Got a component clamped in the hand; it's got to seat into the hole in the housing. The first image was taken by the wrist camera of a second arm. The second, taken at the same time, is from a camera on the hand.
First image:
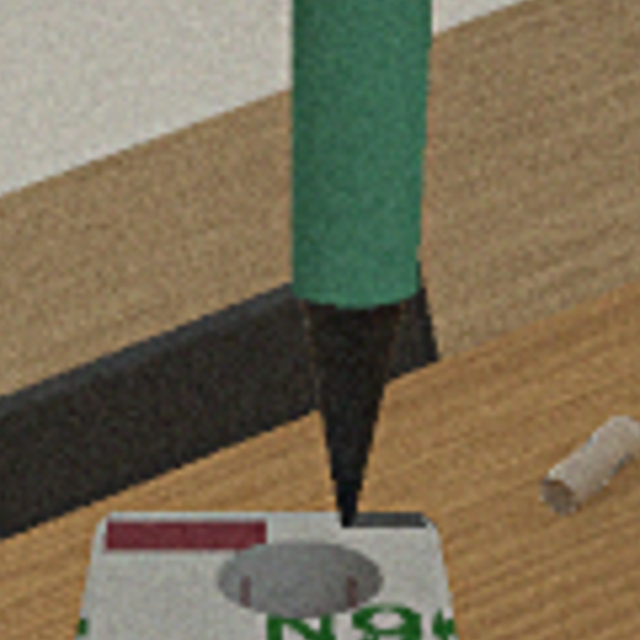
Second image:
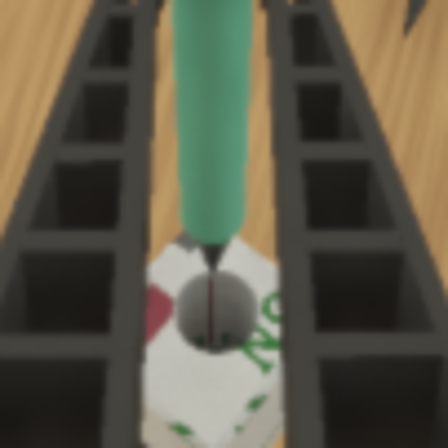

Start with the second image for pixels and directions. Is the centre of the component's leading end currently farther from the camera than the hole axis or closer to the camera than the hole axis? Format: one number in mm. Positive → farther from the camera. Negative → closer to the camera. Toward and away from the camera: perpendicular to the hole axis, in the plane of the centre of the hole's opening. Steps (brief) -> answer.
The second image: leading end at (212, 271), hole at (216, 311)
The first image: leading end at (346, 526), hole at (299, 577)
Let g be the gap along the axis, d the offset away from the second image's camera, and s the offset to the right in the second image
s ≈ -0.7 mm
In the second image it looks 6.5 mm out along the axis: 0.38 g + 0.92 d = 6.5
In the first image it looks 4.5 mm out along the axis: 0.89 g + 0.3 d - 0.35 s = 4.5
Solving: g = 2.8 mm, d = 5.9 mm
So: +5.9
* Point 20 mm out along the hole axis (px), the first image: (302, 353)
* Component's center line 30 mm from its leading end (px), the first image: (357, 173)
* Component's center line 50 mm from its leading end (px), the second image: (212, 121)
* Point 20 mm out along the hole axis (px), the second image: (216, 260)
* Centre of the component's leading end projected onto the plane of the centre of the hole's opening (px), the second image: (212, 278)
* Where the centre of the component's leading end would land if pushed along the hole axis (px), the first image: (345, 555)

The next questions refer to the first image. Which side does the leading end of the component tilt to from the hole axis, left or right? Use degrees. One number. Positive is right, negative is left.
0

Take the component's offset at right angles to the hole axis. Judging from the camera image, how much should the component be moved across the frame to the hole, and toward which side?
4.0 mm toward the left

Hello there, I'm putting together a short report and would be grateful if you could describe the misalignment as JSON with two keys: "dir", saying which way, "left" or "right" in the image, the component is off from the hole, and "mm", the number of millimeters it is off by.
{"dir": "right", "mm": 4.0}
